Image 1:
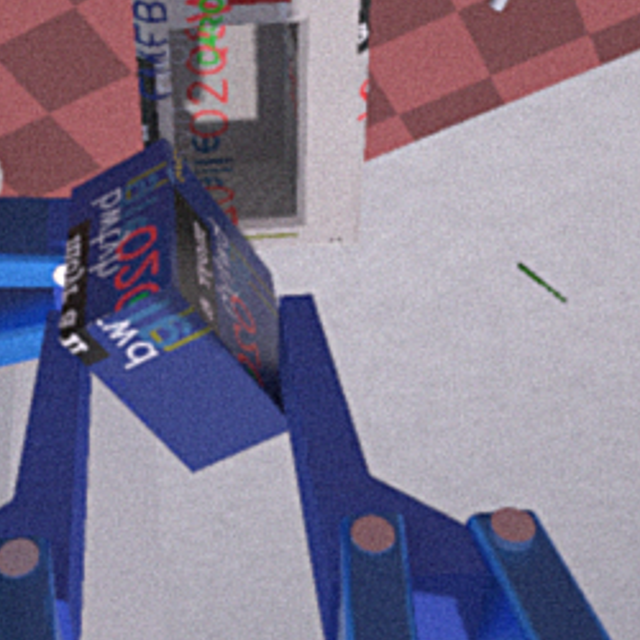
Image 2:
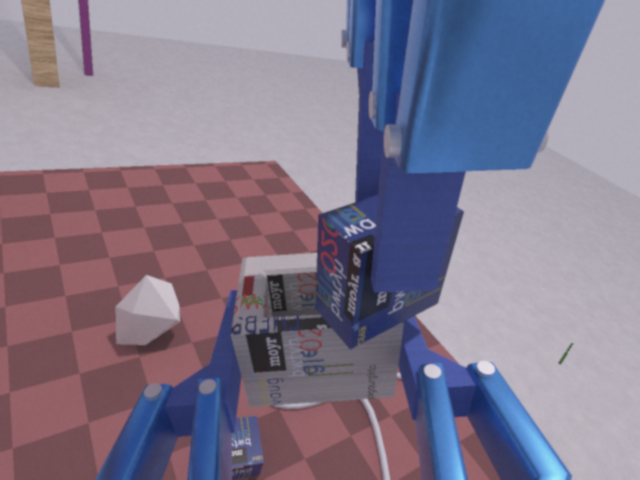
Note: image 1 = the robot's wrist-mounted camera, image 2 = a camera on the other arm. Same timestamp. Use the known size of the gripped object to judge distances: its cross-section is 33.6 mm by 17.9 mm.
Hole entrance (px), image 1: [236, 131]
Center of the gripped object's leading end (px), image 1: [174, 230]
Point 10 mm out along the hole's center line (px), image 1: [241, 164]
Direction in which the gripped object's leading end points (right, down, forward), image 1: [-0.04, -0.57, 0.82]
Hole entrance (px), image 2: [318, 289]
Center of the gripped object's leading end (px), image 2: [377, 306]
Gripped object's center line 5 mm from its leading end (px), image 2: [379, 295]
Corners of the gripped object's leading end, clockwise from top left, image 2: [315, 309], [399, 271], [437, 304], [349, 350]
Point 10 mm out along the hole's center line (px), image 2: [317, 266]
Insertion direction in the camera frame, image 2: [0.04, 0.79, 0.61]
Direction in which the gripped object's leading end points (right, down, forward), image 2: [-0.03, 0.80, 0.60]
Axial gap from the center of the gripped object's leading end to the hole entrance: 1 mm
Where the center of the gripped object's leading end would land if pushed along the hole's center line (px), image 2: [377, 310]
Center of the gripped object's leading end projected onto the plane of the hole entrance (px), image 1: [174, 226]
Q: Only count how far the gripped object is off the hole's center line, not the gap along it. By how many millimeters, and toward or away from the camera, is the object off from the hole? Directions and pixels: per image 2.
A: 9 mm toward the camera.
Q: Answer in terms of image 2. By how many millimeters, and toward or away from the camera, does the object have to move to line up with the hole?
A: 9 mm away from the camera.
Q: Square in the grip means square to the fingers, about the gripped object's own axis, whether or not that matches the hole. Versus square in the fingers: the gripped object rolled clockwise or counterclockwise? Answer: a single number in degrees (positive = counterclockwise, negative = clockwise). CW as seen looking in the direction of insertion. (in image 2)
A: 30
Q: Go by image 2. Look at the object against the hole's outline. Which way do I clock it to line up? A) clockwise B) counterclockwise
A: A
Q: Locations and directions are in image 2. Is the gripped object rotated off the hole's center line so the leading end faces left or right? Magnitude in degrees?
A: 4° left
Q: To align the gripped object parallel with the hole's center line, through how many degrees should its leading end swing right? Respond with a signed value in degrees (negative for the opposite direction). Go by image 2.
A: 4
